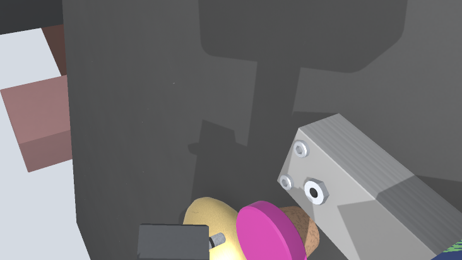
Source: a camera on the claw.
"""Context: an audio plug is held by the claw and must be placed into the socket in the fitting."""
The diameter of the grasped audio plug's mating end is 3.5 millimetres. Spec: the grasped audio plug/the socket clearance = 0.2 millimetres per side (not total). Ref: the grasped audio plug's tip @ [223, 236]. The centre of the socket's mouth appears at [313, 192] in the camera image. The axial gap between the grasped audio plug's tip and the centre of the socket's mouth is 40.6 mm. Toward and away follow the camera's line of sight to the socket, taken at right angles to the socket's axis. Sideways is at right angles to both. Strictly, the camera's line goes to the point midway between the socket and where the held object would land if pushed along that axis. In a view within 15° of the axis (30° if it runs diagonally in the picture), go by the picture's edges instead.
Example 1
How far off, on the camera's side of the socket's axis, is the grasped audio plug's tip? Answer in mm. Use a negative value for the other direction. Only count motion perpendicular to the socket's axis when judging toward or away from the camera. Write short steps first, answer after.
Tip at [223, 236], socket at [313, 192]
Gap along the axis ≈ 40.6 mm
Pushed straight in, it lands at [318, 193]
Its miss has a component of 3.5 px nearer to the camera
Scale that way ≈ 1.8 px/mm
Offset = 3.5 / 1.8 = 1.9 mm
Final answer: +1.9
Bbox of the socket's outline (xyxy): [309, 187, 317, 197]
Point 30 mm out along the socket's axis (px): [247, 223]
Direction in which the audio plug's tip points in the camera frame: [0.91, -0.35, 0.21]
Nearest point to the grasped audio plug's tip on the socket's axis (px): [220, 235]
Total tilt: 10°
